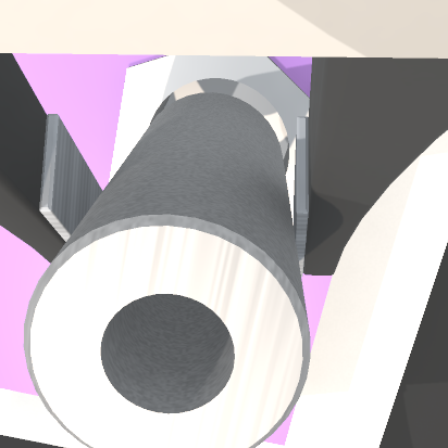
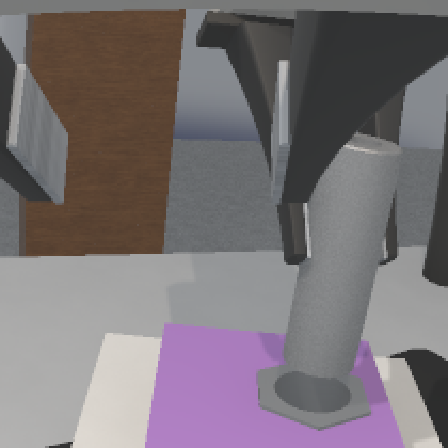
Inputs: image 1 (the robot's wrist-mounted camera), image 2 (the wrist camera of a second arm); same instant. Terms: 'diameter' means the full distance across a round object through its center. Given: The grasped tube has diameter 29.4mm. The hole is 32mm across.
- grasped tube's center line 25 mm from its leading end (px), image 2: (330, 303)
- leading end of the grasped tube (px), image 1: (211, 165)
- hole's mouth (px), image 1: (217, 152)
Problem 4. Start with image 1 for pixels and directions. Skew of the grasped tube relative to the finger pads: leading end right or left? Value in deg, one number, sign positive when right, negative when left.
-2
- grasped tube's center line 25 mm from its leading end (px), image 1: (204, 196)
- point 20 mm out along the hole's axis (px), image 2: (320, 348)
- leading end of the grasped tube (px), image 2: (318, 359)
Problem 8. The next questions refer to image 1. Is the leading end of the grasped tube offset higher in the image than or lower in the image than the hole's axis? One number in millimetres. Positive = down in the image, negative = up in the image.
-0.3
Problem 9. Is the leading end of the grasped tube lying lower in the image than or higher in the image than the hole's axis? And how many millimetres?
higher, 0.3 mm
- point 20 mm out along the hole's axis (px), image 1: (210, 172)
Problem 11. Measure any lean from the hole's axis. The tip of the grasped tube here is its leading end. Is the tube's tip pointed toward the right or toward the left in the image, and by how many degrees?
Toward the left, 2°
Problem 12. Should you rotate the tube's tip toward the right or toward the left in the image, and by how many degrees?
Toward the right, 2°
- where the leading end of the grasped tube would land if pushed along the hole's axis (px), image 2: (312, 390)
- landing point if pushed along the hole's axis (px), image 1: (217, 150)
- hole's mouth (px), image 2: (312, 390)
